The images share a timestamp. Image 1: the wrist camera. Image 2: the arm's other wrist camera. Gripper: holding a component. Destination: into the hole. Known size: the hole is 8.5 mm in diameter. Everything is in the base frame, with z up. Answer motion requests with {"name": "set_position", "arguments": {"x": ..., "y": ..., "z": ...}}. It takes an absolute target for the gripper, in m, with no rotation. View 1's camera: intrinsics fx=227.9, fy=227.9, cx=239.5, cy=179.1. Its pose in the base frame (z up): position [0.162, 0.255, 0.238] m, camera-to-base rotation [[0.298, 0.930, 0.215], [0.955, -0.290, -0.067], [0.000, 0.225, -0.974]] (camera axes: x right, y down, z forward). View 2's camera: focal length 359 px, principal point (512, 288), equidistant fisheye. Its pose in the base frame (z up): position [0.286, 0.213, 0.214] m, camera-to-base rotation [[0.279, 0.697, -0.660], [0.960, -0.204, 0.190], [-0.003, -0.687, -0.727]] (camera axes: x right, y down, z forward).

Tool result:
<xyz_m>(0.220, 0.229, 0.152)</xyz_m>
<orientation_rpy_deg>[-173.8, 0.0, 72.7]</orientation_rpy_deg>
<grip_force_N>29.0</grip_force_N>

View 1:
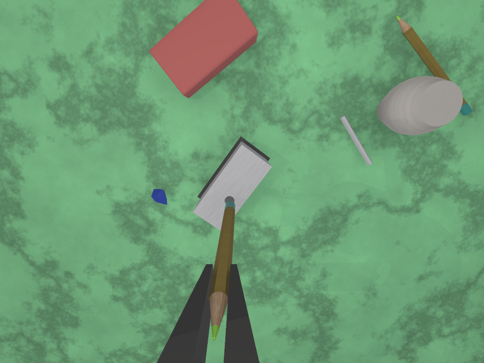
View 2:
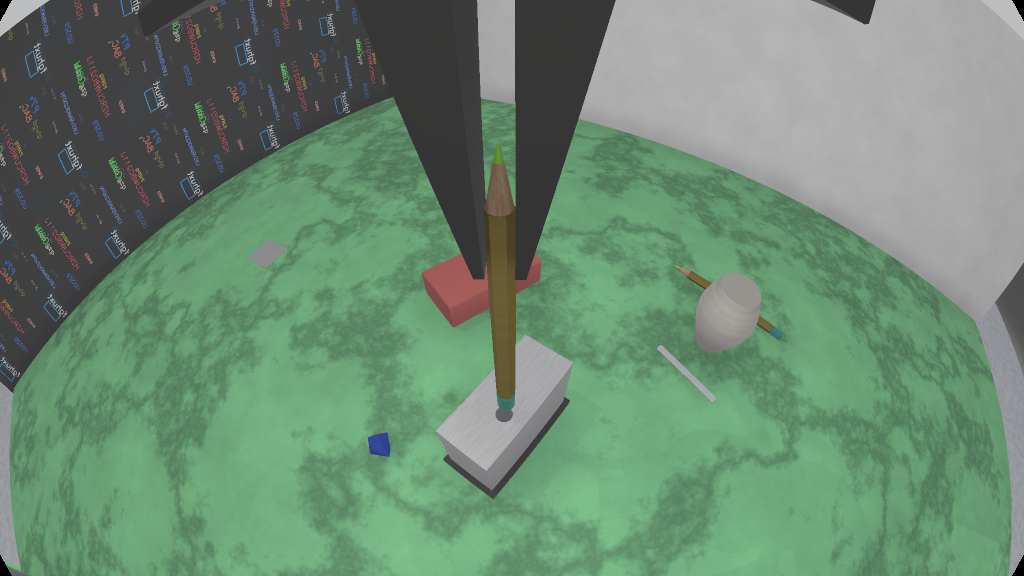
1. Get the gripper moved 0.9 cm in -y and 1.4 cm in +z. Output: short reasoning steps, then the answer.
Now at (0.220, 0.229, 0.152)
Move by (0.000, -0.009, 0.014)
x: 0.220 + 0.000 = 0.220
y: 0.229 - 0.009 = 0.220
z: 0.152 + 0.014 = 0.166
Answer: {"name": "set_position", "arguments": {"x": 0.220, "y": 0.220, "z": 0.166}}
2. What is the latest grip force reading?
29.0 N
